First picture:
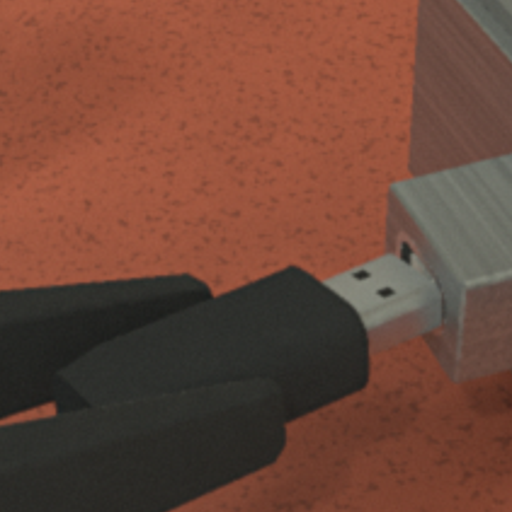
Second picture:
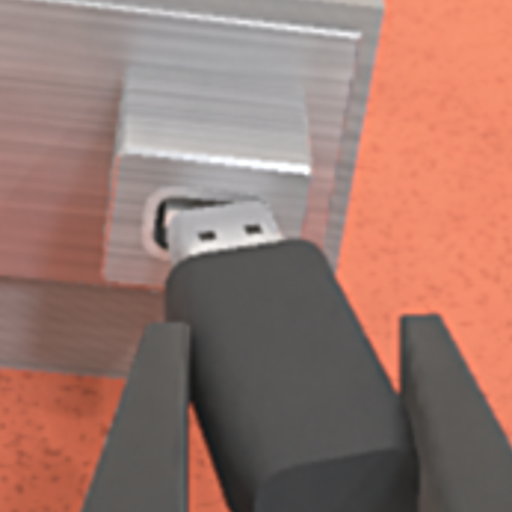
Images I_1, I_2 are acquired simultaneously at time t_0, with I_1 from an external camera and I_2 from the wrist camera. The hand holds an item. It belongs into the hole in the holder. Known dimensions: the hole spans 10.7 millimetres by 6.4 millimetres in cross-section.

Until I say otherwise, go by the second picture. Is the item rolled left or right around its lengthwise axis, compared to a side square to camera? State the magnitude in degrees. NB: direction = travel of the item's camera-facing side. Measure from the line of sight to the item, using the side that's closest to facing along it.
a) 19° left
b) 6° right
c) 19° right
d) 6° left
c

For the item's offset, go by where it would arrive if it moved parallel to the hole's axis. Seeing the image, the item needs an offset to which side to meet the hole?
The left

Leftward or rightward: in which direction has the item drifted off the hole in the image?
Rightward

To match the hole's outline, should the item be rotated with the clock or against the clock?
with

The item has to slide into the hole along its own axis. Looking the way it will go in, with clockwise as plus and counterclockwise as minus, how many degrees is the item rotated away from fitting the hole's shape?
-9°

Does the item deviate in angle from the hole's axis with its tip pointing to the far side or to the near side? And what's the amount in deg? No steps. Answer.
near side, 1°

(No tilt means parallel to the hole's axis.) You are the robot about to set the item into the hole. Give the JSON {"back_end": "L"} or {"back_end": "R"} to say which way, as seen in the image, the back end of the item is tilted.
{"back_end": "R"}

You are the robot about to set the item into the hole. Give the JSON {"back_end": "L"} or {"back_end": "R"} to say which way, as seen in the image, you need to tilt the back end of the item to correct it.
{"back_end": "L"}
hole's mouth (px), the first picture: [420, 283]
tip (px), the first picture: [414, 289]
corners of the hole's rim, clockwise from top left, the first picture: [401, 234], [442, 291], [439, 332], [399, 275]
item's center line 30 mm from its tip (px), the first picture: [193, 384]
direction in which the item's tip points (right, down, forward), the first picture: [0.88, -0.33, 0.35]
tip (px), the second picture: [218, 230]
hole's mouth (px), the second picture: [206, 227]
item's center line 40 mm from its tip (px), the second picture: [326, 479]
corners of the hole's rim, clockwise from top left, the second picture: [158, 194], [263, 205], [254, 259], [150, 248]
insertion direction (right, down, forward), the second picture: [-0.07, -0.36, 0.93]
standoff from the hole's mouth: 1.2 mm
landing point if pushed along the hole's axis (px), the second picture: [218, 224]
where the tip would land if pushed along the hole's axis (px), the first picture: [424, 286]

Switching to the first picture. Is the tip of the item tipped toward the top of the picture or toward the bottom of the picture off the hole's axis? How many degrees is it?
up, 8°

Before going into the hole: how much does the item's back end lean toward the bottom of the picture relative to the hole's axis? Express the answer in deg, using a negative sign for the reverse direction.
+8
